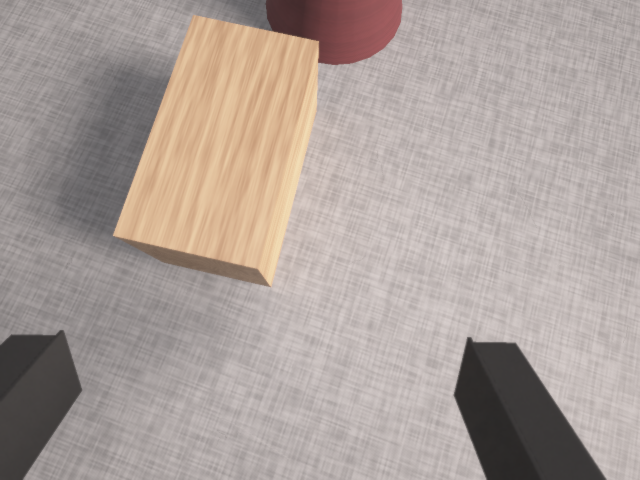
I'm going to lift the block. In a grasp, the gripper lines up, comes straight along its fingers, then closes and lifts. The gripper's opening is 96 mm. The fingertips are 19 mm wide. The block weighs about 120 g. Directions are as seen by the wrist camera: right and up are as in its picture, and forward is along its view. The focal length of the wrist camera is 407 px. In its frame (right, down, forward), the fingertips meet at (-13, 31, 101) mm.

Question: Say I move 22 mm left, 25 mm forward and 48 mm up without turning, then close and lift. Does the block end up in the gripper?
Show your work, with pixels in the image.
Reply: Open fingertips: (51, 180) and (360, 188)
Their height above the table: 55 mm
Way in: clear.
Between the pads: nothing. They close 3 mm short of it.
Answer: No

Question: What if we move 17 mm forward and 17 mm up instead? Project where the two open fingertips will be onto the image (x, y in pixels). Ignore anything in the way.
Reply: (109, 283) and (439, 289)

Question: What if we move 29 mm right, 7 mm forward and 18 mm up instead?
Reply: (198, 285) and (558, 291)

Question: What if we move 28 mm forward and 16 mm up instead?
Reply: (126, 283) and (430, 289)

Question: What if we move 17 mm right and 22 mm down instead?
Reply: (141, 449) and (526, 453)

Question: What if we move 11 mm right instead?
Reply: (120, 361) and (504, 366)

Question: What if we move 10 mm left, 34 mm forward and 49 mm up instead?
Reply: (106, 183) and (395, 189)
